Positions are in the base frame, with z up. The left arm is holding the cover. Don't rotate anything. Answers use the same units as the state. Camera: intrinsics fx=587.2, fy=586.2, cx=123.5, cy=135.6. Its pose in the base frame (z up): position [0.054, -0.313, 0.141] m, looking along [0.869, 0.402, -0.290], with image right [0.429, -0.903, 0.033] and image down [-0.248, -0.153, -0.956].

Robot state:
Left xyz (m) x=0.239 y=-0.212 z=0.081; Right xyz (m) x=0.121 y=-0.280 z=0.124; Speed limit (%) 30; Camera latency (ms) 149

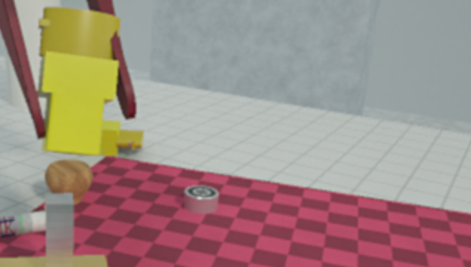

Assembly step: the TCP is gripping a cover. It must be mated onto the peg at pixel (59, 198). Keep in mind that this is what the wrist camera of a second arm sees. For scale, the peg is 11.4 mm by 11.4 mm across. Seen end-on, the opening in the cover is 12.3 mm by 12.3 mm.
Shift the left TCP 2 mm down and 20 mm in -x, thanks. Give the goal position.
x=0.219 y=-0.212 z=0.079
